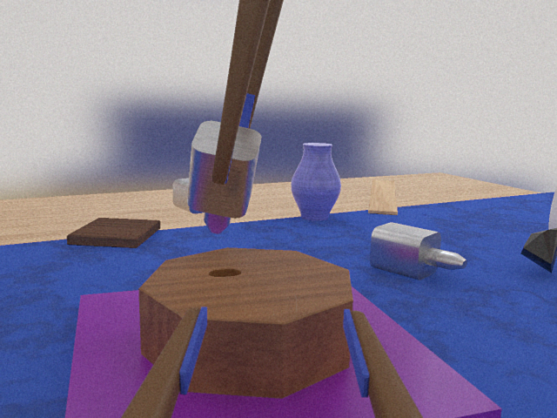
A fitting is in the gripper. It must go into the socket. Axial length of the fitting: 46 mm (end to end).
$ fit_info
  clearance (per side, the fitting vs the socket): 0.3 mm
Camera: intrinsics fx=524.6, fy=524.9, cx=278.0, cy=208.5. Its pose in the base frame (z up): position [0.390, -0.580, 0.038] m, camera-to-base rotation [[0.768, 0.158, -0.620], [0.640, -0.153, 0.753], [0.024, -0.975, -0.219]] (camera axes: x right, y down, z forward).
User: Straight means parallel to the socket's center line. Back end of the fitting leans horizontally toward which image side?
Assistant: Right
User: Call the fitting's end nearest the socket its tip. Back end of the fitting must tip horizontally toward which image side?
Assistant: Left
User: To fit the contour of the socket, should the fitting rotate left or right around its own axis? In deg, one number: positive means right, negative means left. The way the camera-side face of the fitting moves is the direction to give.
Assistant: 22
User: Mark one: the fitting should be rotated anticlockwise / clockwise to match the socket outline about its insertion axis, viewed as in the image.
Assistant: anticlockwise
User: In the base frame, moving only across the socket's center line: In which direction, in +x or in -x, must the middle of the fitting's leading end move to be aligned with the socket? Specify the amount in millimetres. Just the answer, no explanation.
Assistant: 31.7 mm +x
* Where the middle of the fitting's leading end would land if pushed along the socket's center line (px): [215, 240]
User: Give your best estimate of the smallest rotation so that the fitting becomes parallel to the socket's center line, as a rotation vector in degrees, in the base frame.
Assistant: [-15, -24, 0]
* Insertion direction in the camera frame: [-0.02, 0.98, 0.22]
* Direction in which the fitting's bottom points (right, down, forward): [-0.17, 0.76, 0.63]
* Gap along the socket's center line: 4.4 mm
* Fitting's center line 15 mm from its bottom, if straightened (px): [215, 195]
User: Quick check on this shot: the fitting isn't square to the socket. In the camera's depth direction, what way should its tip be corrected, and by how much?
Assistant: Toward the camera, 28°
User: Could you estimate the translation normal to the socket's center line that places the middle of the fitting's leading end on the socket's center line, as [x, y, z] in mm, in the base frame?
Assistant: [31.7, -25.7, 0.0]
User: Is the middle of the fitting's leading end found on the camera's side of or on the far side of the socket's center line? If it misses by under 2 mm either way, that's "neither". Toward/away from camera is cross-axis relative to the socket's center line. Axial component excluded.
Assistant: Far side
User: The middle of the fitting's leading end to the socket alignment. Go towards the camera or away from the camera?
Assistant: Towards
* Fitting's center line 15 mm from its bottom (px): [219, 203]
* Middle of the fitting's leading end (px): [215, 230]
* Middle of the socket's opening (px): [224, 272]
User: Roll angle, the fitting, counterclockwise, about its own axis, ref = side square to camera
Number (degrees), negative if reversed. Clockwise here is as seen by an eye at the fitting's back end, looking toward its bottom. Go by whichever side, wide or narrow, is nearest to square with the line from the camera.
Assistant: -7
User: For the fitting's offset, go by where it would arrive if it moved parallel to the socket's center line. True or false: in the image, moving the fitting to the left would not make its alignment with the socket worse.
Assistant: False
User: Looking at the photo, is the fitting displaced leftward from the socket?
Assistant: Yes
